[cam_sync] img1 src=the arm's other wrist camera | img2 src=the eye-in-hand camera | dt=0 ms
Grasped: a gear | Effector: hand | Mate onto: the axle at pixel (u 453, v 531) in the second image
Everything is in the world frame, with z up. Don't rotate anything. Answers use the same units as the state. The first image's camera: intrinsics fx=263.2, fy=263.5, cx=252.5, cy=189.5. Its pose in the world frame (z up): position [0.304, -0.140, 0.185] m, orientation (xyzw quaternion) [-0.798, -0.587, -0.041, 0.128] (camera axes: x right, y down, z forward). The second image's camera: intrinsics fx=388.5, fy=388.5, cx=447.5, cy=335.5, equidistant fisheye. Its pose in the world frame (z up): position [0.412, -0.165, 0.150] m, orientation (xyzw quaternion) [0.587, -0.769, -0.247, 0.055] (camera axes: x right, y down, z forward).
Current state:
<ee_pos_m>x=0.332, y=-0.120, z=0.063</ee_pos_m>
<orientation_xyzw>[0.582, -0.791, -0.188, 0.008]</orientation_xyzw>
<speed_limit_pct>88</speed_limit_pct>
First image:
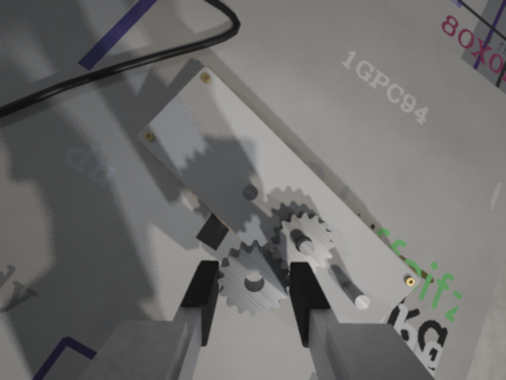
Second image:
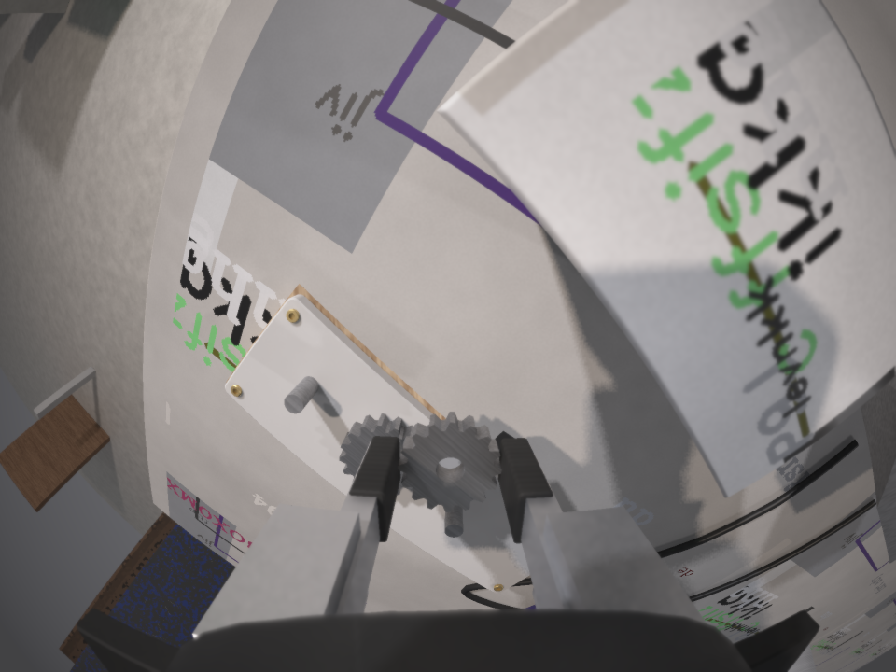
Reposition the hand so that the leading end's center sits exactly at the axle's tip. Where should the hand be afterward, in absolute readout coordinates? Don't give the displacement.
x=0.296, y=-0.111, z=0.067

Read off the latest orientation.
[0.582, -0.791, -0.188, 0.008]
